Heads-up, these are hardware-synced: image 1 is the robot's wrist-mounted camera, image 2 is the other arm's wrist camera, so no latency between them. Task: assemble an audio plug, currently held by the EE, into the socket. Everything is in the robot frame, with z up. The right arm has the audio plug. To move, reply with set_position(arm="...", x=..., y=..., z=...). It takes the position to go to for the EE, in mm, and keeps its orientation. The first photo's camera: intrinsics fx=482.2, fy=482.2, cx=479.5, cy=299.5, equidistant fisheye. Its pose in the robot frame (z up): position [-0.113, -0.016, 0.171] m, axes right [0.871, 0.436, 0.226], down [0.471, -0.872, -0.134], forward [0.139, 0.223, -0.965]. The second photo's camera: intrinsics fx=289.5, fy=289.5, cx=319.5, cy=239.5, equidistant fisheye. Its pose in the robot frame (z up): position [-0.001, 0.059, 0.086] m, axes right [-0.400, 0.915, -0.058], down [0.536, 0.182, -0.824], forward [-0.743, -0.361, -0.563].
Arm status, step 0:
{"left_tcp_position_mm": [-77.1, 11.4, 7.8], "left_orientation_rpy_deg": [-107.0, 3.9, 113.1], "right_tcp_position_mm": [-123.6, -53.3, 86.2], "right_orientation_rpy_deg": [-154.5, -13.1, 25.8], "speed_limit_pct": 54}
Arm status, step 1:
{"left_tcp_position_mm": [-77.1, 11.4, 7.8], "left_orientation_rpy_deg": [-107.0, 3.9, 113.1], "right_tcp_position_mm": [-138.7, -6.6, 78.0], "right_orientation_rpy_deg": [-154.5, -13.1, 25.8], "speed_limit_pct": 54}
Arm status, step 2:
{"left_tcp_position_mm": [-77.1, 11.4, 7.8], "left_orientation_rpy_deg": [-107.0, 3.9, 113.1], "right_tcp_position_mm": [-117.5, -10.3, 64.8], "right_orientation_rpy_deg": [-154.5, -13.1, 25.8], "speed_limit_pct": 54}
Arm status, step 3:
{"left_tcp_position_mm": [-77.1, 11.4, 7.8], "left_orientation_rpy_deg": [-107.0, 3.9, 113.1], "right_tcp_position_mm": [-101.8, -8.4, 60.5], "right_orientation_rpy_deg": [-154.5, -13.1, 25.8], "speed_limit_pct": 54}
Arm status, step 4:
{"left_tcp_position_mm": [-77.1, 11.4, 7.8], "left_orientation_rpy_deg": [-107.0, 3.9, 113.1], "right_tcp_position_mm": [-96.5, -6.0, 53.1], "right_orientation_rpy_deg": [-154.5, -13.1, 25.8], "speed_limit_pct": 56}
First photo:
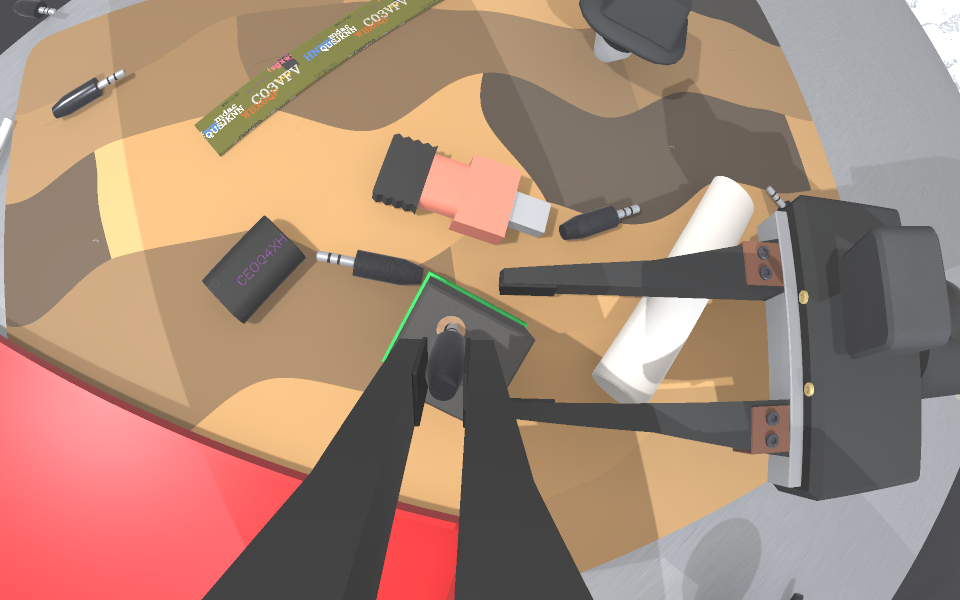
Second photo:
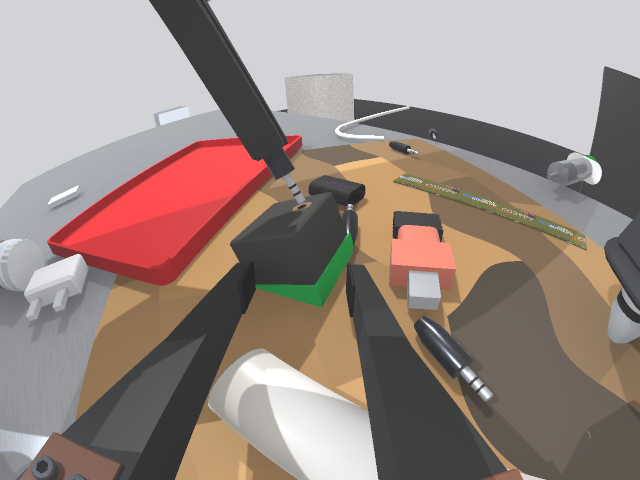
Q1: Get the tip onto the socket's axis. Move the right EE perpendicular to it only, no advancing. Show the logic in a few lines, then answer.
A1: Now at [-96.5, -6.0, 53.1]
Move by [0.0, -1.0, -0.3]
x: -96.5 + 0.0 = -96.5
y: -6.0 - 1.0 = -7.0
z: 53.1 - 0.3 = 52.8
Answer: set_position(arm="right", x=-96.5, y=-7.0, z=52.8)
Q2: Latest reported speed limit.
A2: 56%
